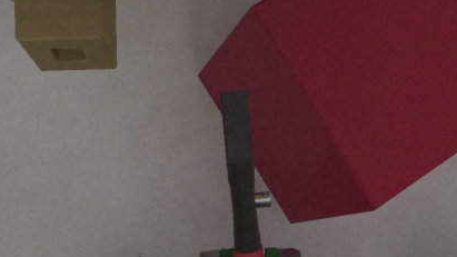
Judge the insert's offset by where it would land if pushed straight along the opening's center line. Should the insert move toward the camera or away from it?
away

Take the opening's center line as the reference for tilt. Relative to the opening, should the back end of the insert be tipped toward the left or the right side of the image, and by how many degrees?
Toward the left side, 5.2 degrees

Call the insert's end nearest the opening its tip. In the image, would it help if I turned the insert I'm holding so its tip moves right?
Yes

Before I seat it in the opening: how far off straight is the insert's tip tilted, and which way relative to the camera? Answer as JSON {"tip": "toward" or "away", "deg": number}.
{"tip": "toward", "deg": 10.8}

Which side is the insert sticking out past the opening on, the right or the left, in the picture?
right
